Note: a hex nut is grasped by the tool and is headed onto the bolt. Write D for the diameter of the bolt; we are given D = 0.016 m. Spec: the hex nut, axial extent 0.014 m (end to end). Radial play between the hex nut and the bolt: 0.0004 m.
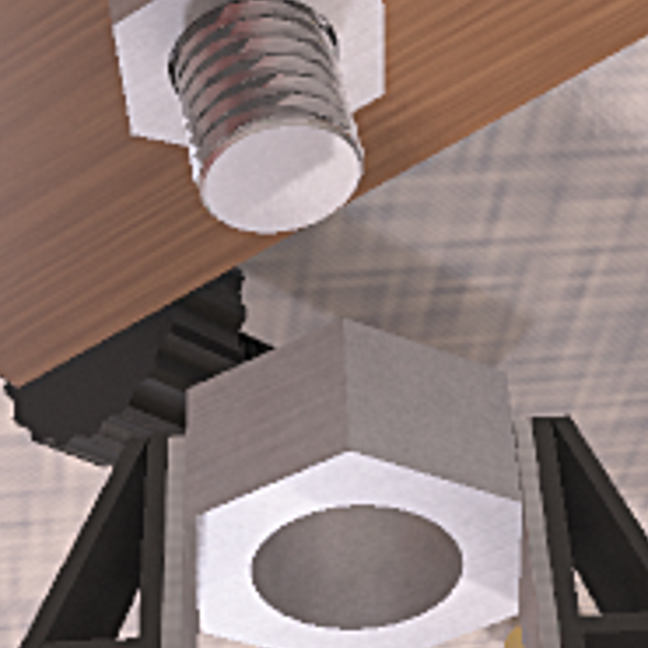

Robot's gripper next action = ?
Swing the hex nut's back end 8° right and 7° away from the camera, pivoting on its leading end. Move the hex nut 1 mm left. Then push it straight on.
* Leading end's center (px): [350, 436]
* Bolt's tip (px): [282, 180]
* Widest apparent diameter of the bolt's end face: 157 px
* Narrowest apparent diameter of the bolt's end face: 103 px
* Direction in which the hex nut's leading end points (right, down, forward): [-0.05, -0.73, 0.68]
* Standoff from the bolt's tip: 29 mm
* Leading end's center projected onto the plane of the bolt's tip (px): [290, 180]
